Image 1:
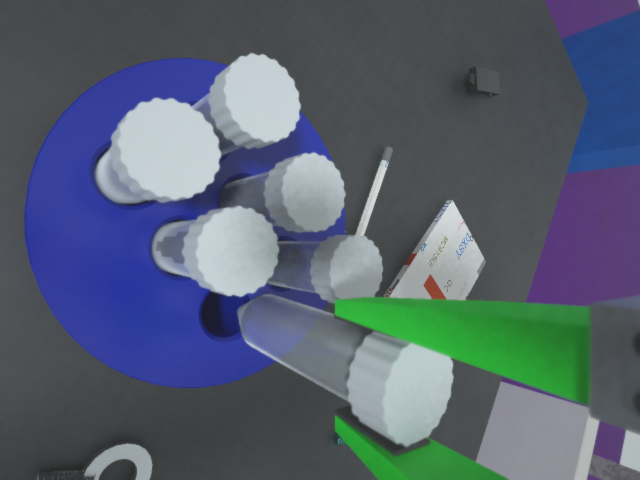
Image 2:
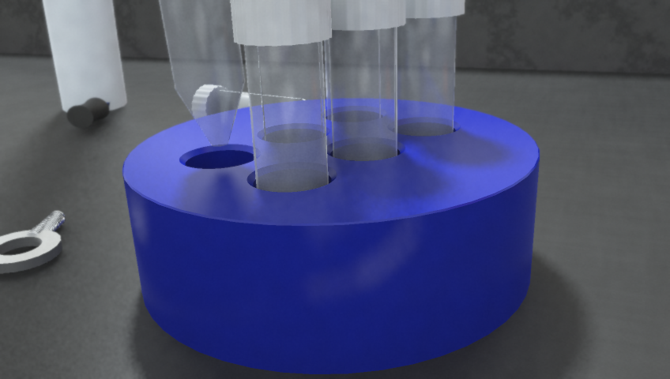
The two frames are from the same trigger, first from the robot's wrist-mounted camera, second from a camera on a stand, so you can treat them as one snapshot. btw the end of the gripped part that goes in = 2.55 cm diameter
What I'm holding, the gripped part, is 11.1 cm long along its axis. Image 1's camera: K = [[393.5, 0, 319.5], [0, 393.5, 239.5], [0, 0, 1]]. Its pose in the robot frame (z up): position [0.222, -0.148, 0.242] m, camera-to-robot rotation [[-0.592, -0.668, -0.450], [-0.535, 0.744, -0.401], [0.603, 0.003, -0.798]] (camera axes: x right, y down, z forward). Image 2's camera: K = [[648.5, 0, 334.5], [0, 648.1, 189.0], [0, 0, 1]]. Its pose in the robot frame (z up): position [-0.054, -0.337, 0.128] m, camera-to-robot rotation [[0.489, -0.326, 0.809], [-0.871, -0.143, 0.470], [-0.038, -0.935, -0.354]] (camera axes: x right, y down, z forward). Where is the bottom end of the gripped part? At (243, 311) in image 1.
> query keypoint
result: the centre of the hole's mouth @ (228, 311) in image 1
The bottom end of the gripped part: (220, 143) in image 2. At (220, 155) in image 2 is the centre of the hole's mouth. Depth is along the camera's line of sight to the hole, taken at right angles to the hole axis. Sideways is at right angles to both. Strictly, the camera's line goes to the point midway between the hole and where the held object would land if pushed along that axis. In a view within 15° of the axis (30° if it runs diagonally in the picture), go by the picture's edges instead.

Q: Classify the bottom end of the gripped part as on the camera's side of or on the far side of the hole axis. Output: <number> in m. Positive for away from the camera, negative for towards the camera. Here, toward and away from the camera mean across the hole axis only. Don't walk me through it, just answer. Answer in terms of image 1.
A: 0.0044

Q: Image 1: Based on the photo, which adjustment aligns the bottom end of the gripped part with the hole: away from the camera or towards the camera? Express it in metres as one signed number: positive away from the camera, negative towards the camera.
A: -0.0044

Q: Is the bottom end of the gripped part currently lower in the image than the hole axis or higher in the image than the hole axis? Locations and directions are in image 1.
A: higher

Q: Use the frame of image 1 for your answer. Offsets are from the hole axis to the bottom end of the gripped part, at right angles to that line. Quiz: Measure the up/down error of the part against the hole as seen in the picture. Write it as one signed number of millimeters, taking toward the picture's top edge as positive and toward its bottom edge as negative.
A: +2.1 mm

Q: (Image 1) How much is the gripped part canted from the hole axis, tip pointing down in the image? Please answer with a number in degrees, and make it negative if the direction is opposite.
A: -2.5

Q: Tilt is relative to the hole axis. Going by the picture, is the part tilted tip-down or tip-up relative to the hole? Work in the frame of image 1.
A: tip-up

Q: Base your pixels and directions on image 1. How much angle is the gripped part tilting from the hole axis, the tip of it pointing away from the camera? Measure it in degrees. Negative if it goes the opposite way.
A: -1.9
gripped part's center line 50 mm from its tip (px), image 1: (299, 336)
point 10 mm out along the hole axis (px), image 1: (237, 314)
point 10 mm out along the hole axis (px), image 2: (217, 131)
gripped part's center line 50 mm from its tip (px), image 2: (198, 9)
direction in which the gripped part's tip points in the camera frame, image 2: [0.09, 0.92, 0.38]
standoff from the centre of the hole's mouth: 0.0062 m
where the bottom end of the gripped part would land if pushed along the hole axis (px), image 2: (221, 159)
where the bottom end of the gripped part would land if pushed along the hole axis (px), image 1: (237, 309)
